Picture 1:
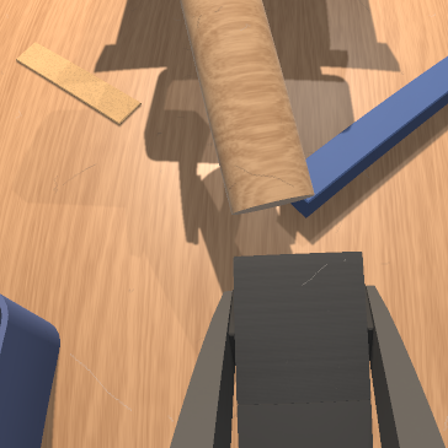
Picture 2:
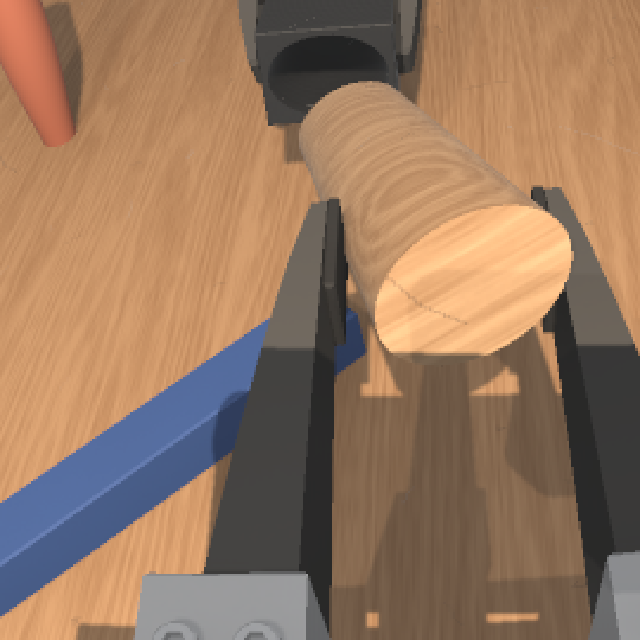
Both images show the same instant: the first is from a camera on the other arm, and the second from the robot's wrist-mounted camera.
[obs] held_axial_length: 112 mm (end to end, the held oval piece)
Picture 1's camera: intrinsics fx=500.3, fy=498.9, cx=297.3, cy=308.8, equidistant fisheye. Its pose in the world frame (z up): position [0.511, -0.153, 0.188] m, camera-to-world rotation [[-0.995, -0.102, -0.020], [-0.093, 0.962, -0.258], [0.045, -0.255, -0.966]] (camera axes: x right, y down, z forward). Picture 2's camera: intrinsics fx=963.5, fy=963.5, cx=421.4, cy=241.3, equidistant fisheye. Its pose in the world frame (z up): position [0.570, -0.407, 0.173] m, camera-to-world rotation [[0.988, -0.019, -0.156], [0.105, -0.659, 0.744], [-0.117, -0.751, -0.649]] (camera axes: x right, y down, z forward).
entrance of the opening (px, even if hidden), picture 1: [298, 265]
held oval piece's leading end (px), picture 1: [273, 204]
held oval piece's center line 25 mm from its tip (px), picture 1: [254, 128]
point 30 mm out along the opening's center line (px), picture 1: [294, 171]
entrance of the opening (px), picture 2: [327, 76]
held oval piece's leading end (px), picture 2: [352, 125]
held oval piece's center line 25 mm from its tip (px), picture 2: [368, 147]
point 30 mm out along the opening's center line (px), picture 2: [319, 132]
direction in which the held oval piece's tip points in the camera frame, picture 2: [-0.21, -0.30, 0.93]
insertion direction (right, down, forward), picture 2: [-0.02, -0.58, 0.82]
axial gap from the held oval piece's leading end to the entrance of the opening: 20.8 mm
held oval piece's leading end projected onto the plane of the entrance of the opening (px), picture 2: [355, 87]
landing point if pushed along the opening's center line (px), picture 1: [275, 269]
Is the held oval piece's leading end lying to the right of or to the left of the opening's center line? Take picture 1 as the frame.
left
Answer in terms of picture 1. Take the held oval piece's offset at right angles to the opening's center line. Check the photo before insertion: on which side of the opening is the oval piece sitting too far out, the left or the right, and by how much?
The left, 6.7 mm
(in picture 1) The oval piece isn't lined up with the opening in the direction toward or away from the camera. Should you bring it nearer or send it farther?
Nearer
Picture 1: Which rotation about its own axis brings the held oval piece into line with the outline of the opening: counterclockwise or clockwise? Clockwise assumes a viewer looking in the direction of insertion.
clockwise
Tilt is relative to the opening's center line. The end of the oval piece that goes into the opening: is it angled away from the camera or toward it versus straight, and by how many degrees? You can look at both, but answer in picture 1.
Away from the camera, 17°
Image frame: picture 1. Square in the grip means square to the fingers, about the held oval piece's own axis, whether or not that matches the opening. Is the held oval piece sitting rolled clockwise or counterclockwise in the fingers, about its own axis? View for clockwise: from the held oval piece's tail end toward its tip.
counterclockwise
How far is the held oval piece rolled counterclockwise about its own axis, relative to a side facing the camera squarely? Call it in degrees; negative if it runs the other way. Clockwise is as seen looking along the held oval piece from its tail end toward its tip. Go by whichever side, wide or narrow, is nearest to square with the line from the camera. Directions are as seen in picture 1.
22
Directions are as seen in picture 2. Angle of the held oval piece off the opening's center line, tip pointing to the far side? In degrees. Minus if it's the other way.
19
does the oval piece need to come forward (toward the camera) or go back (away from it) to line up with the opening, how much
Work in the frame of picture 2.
forward, 2.2 mm
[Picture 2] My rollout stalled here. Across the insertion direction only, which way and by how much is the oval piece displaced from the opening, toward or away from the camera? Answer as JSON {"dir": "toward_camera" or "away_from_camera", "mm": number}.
{"dir": "away_from_camera", "mm": 2.2}
